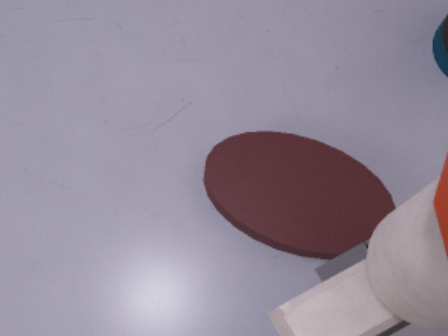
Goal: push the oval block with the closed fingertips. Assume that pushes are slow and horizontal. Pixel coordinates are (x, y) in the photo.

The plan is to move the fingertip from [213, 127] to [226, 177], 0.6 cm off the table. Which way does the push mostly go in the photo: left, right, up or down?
down

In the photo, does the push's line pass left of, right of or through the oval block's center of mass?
Left of it

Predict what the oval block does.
It slides, and turns counterclockwise by about 20° (seen from above).
